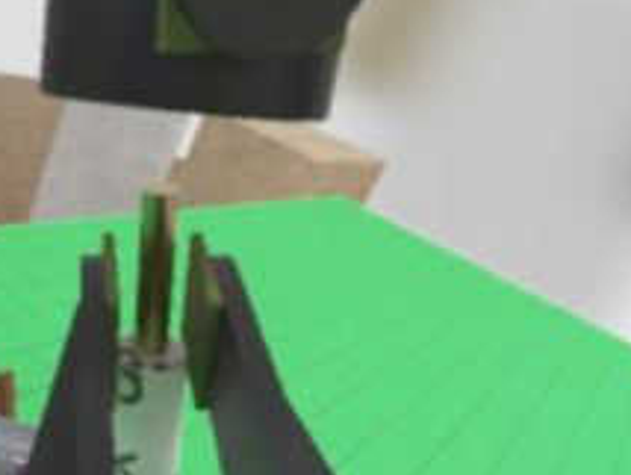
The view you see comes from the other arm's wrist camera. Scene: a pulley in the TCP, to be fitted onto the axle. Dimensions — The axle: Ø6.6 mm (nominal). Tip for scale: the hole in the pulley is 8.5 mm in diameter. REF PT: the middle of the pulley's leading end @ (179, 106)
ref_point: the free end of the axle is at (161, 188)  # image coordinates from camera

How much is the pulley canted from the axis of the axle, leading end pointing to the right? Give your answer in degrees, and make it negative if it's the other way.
-3
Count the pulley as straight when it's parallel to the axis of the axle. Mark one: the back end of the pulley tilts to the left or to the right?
right
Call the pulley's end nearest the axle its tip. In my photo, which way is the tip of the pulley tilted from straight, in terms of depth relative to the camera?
Toward the camera
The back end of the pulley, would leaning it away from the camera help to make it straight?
No
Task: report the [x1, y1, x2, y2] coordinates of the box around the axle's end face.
[141, 182, 180, 194]
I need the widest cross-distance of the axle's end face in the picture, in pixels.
39 px
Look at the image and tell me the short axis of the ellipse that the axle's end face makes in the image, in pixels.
12 px
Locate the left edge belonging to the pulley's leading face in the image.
(41, 92)
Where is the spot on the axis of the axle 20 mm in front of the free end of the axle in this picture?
(169, 65)
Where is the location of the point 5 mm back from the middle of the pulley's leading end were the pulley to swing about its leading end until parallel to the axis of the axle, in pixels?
(182, 74)
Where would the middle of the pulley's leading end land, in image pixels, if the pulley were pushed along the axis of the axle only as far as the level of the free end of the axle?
(173, 188)
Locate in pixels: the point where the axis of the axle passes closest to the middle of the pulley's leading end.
(166, 106)
